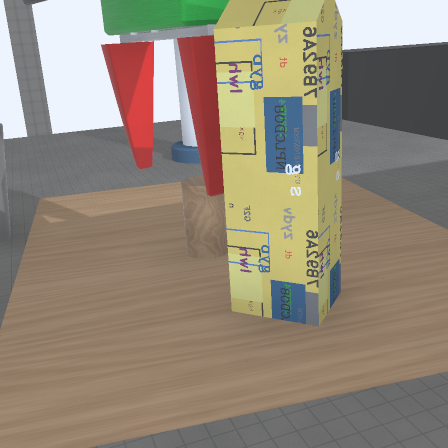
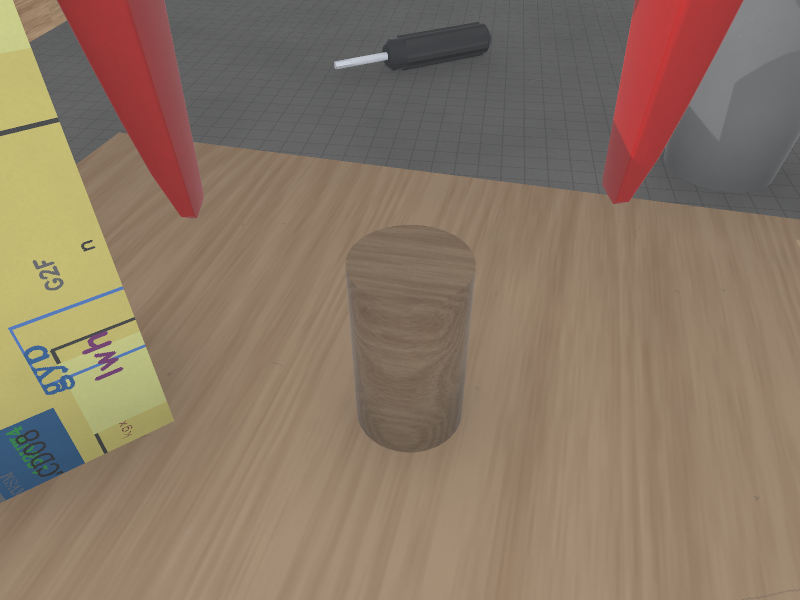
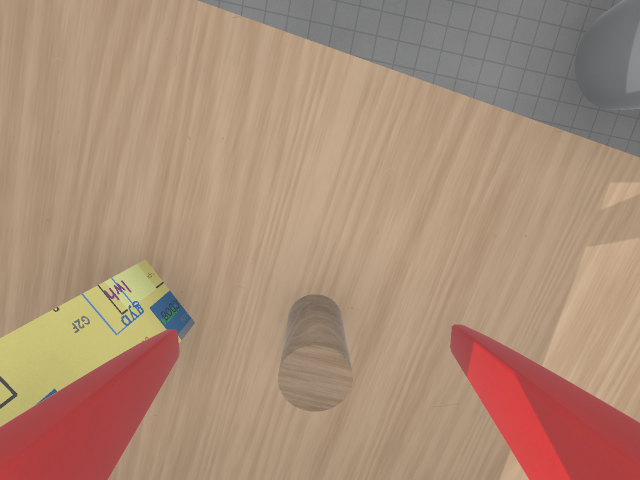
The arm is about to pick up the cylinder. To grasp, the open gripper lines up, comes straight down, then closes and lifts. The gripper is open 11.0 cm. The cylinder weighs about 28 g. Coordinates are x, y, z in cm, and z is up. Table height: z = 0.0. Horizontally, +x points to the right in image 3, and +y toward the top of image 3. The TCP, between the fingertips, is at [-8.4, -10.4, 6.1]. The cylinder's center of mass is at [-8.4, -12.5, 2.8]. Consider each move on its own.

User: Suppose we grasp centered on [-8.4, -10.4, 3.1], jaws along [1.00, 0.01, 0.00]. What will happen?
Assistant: It slips out as the fingers close.

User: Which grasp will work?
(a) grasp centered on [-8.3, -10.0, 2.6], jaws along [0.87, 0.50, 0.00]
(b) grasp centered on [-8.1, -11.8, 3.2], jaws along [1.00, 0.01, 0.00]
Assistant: (b)

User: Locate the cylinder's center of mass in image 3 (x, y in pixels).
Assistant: [315, 344]

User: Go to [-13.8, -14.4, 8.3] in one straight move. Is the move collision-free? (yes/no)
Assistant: no

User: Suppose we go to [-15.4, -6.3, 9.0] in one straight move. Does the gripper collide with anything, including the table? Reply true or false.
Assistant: true
